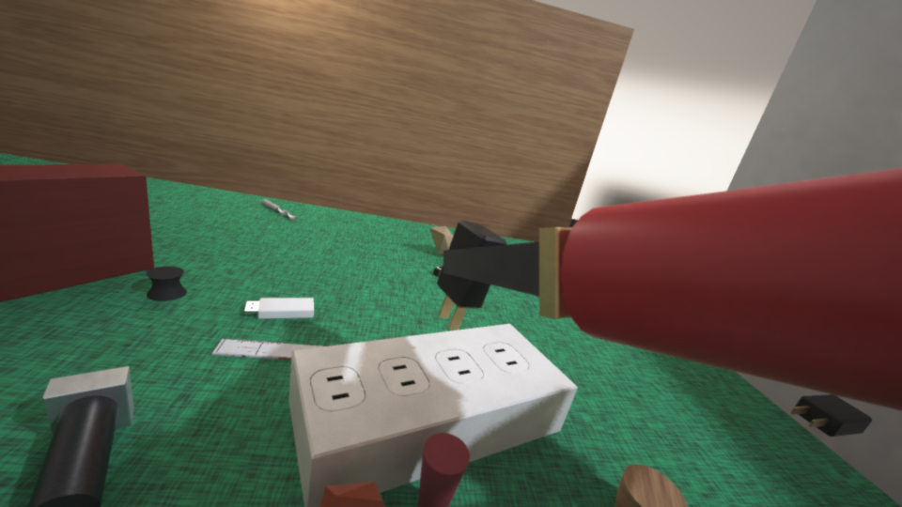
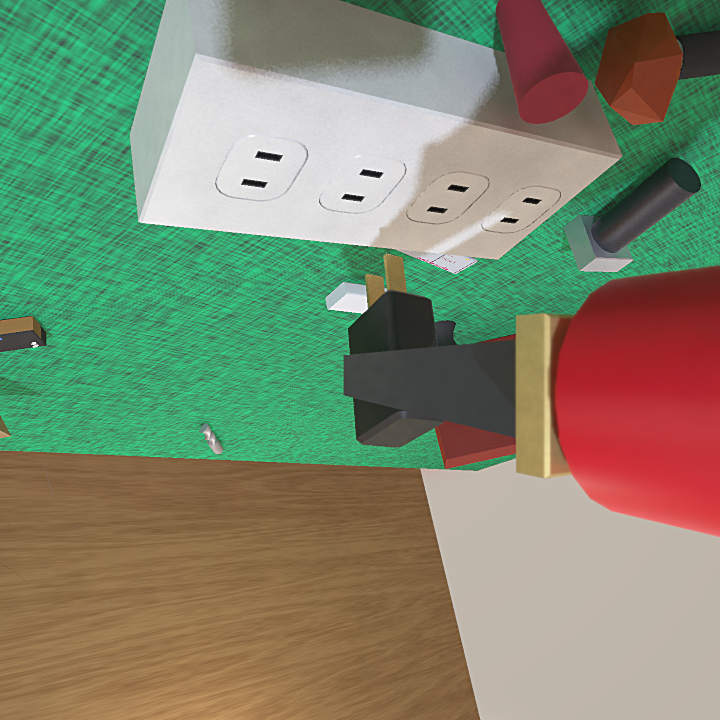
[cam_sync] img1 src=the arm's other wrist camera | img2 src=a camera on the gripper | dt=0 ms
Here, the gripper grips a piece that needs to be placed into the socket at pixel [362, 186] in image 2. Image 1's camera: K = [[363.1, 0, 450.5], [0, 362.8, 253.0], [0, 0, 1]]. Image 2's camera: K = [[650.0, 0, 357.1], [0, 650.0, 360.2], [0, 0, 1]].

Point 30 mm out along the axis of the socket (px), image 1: (470, 321)
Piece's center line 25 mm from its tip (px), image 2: (390, 333)
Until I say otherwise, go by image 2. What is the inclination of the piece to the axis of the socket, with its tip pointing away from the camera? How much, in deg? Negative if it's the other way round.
5
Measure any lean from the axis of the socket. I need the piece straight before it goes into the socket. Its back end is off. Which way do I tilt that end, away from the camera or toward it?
Away from the camera.
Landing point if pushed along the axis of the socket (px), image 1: (440, 356)
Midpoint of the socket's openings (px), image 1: (459, 365)
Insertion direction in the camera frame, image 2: [-0.20, -0.92, 0.34]
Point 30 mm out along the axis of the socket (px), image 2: (381, 266)
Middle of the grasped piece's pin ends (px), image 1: (448, 323)
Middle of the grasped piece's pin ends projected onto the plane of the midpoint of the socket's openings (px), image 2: (368, 206)
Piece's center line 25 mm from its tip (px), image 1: (462, 284)
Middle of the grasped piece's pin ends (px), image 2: (383, 266)
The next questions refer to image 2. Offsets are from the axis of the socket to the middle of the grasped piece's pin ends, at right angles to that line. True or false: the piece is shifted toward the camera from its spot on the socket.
False
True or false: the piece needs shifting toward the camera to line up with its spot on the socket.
True
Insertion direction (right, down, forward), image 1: [-0.20, 0.92, 0.34]
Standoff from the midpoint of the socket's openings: 24 mm
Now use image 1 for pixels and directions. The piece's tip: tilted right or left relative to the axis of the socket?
Left
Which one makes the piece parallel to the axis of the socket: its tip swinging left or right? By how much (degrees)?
7° right
